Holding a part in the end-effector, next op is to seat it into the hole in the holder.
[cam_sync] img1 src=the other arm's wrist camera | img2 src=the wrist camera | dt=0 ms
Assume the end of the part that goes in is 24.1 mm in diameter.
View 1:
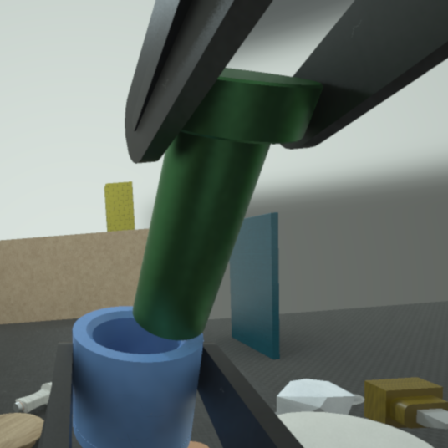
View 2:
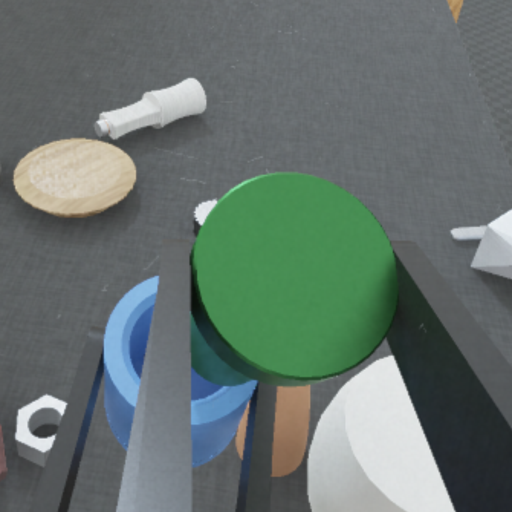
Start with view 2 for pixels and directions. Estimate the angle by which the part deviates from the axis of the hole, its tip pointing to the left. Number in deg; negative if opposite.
6
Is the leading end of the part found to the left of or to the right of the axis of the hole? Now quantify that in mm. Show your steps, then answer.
Tip at (227, 337), hole at (184, 343)
Gap along the axis ≈ 4.0 mm
Pushed straight in, it lands at (225, 344)
Its miss has a component of 39.9 px to the right
Scale that way ≈ 3.8 px/mm
Offset = 39.9 / 3.8 = 10.5 mm
Final answer: Right, 10.5 mm
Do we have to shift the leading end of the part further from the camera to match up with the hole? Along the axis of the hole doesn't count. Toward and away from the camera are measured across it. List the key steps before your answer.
View 2: tip at (227, 337), hole at (184, 343)
View 1: tip at (168, 316), hole at (136, 329)
Let g be the gap along the axis, d the offset away from view 2's camera, and s the offset to the right in view 2
s ≈ 10.5 mm
In view 2 it looks 3.5 mm out along the axis: 0.42 g + 0.91 d - 0.06 s = 3.5
In view 1 it looks 5.2 mm out along the axis: 0.91 g + 0.42 d + 0.04 s = 5.2
Solving: g = 4.0 mm, d = 2.7 mm
Final answer: No
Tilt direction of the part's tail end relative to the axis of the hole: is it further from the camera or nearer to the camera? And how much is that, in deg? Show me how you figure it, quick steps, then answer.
Tip at (227, 337)
50 mm back along its center line: (272, 294)
If it were straight, that would be at (259, 232)
The difference has a component of 52.7 px nearer to the camera
At about 4.27 px/mm, that's 52.7 / 4.27 = 12.3 mm
Its tail end leans asin(12.3 / 50) = 14° that way, so its tip points further from the camera
Final answer: Nearer, 14°
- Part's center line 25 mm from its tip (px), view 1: (187, 249)
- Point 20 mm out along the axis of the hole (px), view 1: (140, 271)
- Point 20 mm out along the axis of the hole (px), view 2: (191, 307)
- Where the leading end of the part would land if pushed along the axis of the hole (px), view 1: (167, 327)
